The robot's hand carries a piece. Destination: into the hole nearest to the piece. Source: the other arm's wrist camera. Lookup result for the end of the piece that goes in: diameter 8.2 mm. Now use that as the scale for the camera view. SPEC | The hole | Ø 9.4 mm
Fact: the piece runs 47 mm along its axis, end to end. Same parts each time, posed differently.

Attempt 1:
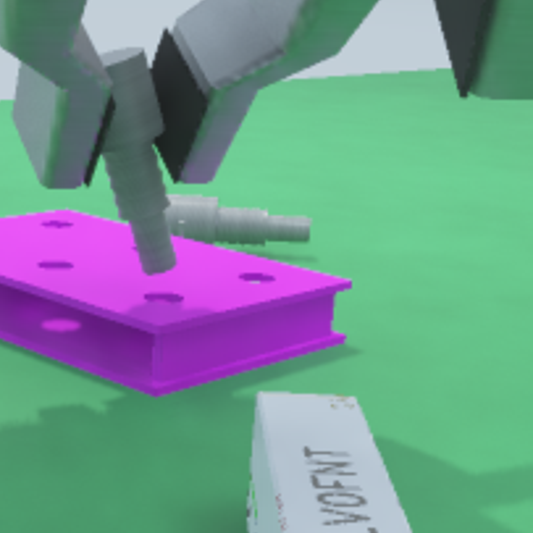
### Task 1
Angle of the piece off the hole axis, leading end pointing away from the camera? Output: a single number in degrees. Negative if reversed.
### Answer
+6.1
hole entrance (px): [163, 297]
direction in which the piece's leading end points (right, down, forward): [0.26, 0.86, 0.43]
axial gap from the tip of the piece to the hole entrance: 7 mm

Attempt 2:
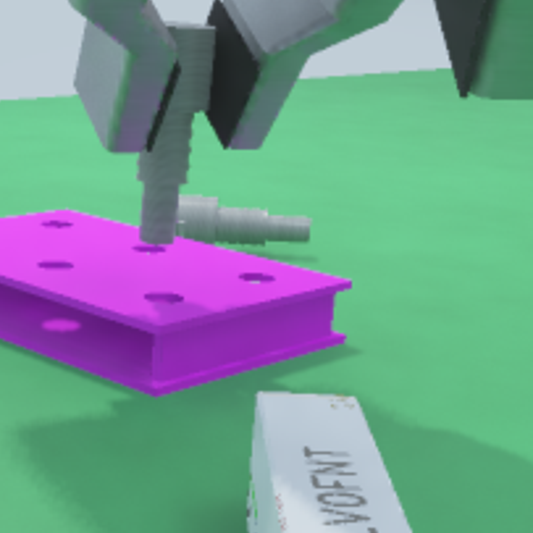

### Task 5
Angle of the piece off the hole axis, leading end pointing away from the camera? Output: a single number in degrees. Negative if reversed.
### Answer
+1.0
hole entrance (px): [163, 297]
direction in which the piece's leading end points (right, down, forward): [-0.08, 0.92, 0.38]
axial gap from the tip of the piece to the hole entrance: 12 mm

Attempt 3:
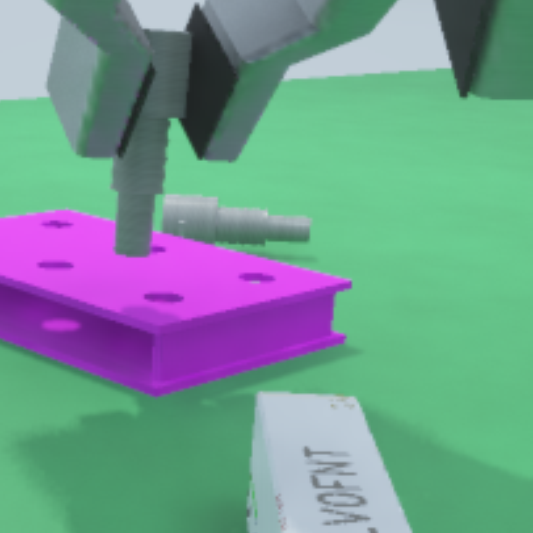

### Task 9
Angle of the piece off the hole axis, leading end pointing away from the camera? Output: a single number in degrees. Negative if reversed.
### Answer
-2.0
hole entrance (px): [163, 297]
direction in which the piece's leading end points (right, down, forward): [-0.08, 0.94, 0.33]
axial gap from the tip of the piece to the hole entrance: 11 mm

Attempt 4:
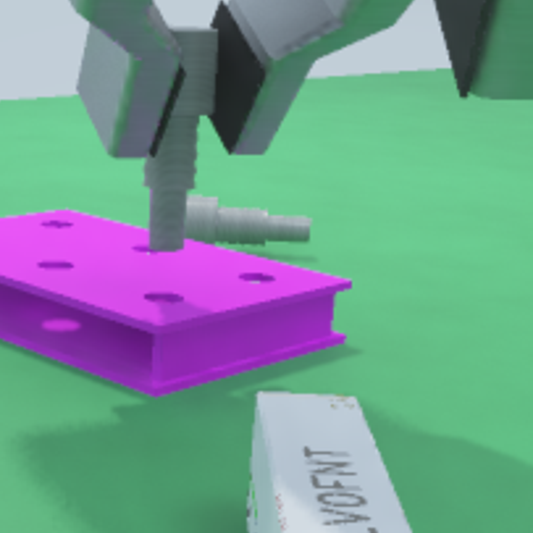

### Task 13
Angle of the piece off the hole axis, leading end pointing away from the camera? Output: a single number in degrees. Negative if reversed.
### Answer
0.0
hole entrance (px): [163, 297]
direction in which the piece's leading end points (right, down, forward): [-0.04, 0.93, 0.36]
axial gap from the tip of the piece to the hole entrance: 11 mm
